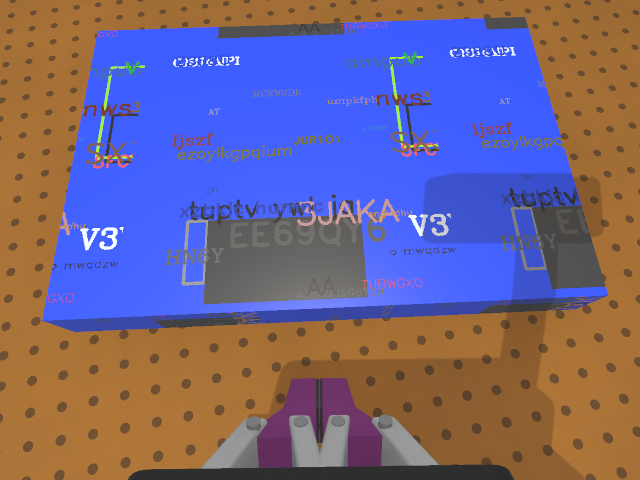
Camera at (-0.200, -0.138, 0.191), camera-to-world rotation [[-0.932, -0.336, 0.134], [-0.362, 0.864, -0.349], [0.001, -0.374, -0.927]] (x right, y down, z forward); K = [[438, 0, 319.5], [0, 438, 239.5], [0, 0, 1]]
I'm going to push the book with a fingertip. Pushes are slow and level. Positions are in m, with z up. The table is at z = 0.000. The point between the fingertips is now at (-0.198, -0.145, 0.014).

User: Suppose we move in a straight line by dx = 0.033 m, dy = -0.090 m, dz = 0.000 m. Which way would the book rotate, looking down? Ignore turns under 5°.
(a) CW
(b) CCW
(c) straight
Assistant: c
